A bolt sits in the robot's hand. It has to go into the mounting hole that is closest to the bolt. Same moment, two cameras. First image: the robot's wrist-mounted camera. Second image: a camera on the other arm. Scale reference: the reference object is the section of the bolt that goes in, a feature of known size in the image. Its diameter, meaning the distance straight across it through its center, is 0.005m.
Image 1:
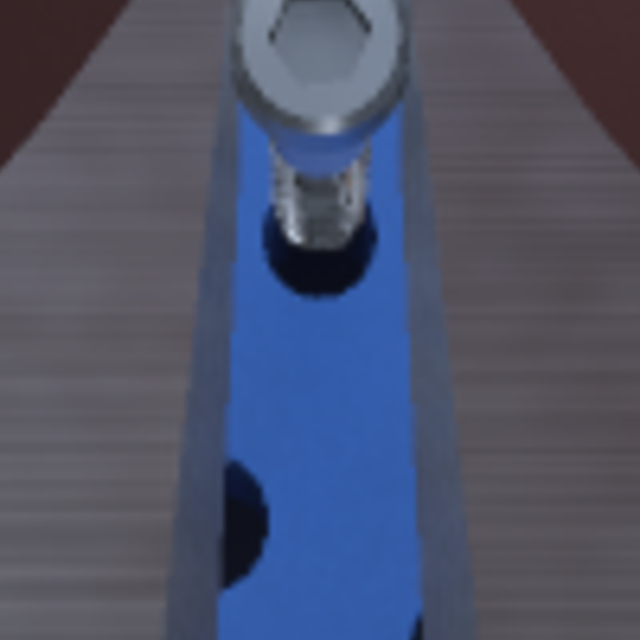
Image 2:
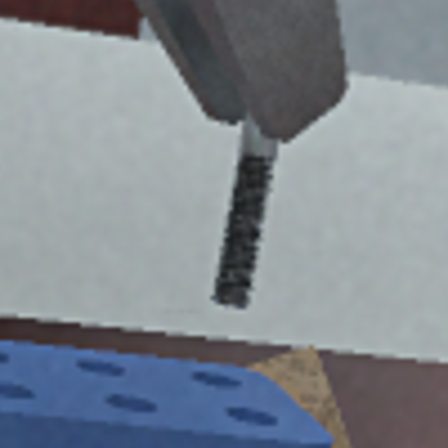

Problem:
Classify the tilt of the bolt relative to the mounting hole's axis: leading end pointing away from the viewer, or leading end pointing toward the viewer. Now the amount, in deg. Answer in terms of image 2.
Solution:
0°
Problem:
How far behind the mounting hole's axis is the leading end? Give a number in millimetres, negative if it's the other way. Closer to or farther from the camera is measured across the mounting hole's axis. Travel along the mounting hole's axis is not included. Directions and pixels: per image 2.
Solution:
0.0
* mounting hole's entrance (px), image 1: [319, 235]
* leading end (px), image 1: [320, 200]
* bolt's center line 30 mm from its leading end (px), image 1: [320, 72]
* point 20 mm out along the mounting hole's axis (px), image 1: [319, 163]
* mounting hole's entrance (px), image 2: [215, 380]
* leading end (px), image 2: [230, 303]
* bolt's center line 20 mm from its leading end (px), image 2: [258, 148]
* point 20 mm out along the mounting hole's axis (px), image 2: [243, 227]
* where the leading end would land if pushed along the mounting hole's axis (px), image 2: [216, 380]
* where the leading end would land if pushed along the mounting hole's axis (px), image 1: [320, 234]
